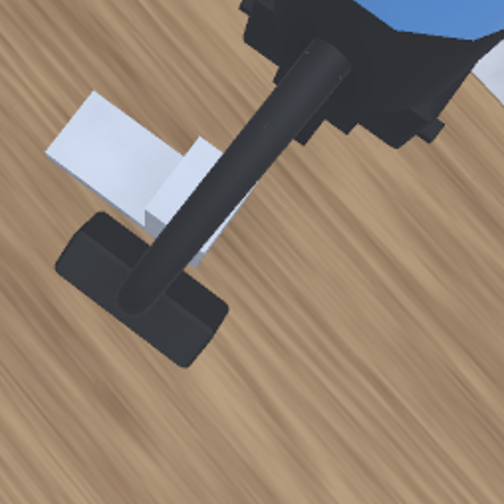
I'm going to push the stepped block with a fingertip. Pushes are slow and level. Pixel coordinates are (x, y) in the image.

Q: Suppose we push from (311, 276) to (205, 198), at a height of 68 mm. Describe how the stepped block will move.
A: It slides along with almost no turn.
